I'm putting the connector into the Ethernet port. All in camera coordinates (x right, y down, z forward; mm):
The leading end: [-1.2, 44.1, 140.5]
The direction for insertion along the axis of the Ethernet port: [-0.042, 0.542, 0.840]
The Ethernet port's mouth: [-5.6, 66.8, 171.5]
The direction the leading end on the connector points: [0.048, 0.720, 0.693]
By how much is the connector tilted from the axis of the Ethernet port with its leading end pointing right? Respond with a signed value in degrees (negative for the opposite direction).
5

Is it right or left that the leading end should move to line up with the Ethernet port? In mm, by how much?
3 mm left

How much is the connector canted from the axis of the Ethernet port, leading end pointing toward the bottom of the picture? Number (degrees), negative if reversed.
13

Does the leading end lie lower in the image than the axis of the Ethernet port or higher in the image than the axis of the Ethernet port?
Higher
